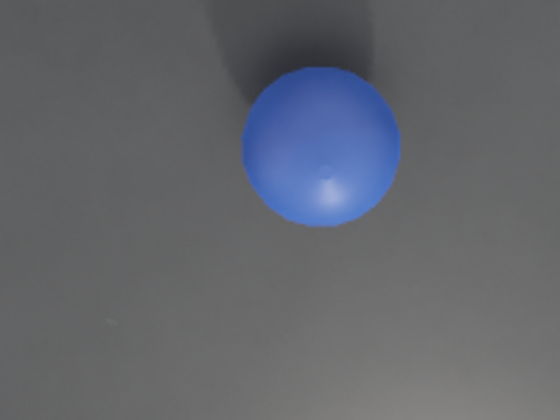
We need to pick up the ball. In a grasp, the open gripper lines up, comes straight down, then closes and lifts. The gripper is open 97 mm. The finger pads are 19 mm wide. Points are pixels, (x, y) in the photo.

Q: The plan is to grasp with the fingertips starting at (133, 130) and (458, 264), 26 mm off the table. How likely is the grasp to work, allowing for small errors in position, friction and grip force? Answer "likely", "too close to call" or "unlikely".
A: too close to call
